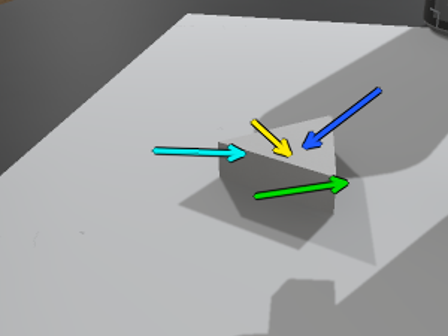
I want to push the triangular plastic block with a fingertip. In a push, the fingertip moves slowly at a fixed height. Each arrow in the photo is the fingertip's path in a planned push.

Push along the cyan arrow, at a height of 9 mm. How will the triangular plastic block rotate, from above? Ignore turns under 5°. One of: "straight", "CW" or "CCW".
straight
